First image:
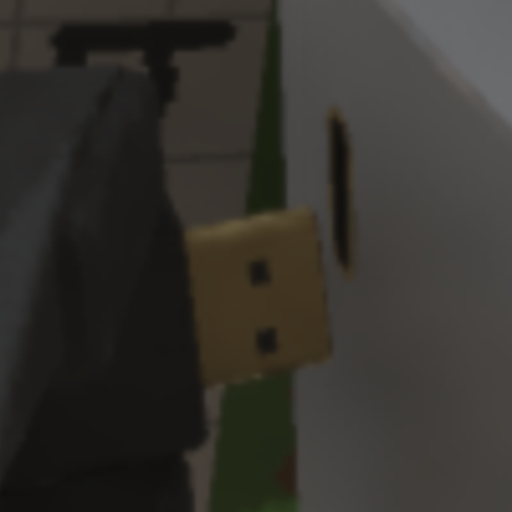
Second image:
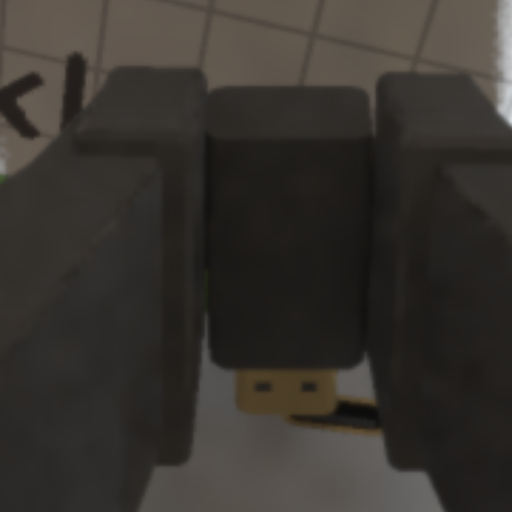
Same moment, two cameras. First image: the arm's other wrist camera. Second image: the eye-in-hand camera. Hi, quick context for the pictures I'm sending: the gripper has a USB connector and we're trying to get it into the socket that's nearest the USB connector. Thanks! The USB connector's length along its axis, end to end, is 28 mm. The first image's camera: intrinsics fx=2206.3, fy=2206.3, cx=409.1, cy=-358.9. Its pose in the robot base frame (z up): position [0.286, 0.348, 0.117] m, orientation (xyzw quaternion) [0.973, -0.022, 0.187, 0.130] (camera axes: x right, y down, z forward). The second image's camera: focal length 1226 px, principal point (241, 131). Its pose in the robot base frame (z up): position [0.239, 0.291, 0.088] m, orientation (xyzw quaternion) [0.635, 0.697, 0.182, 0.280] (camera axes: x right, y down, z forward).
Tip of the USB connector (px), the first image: (322, 283)
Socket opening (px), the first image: (341, 193)
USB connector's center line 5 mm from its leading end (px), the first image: (225, 303)
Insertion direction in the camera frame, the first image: [0.93, -0.12, 0.35]
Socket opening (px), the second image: (335, 412)
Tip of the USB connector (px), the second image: (285, 405)
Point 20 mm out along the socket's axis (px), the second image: (351, 235)
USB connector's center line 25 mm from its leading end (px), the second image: (288, 149)
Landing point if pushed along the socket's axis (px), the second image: (285, 418)
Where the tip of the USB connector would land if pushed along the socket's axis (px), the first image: (352, 276)
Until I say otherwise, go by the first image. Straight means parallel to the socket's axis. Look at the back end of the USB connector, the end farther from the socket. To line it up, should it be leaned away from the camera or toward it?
Toward it
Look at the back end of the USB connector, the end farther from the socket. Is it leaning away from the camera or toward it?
Away
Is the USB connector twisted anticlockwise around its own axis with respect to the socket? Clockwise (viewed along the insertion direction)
Yes
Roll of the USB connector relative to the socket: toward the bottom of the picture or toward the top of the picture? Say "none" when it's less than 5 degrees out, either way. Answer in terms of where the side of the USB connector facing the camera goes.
Up
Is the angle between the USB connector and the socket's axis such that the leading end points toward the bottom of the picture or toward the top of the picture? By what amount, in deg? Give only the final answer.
Down, 1 degree
